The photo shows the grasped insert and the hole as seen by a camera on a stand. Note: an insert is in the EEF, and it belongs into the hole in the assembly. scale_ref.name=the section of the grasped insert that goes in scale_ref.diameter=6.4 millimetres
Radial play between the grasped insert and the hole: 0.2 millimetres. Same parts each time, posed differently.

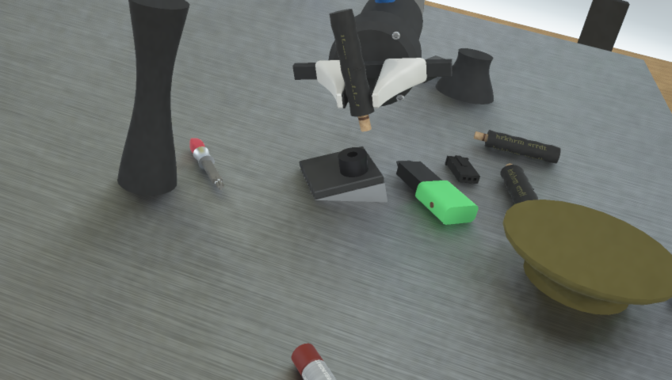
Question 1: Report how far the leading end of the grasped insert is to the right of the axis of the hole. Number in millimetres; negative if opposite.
10.1

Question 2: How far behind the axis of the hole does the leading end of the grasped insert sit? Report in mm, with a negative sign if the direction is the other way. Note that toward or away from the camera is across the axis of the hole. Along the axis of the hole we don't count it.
-21.2

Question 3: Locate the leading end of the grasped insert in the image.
(366, 130)

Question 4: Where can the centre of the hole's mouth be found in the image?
(352, 154)

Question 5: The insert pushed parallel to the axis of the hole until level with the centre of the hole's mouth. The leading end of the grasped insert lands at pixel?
(370, 169)

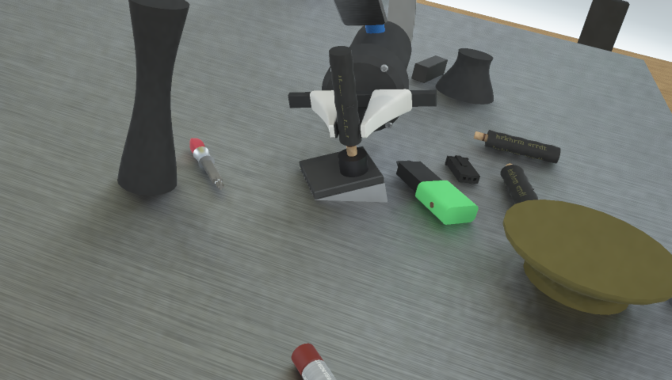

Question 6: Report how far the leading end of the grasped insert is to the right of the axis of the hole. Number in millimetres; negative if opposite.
0.0

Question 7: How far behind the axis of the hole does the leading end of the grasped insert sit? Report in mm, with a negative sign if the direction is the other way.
0.0

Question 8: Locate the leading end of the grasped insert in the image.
(352, 154)

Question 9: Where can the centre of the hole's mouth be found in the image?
(352, 154)

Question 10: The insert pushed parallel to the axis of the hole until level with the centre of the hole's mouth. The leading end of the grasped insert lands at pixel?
(352, 154)
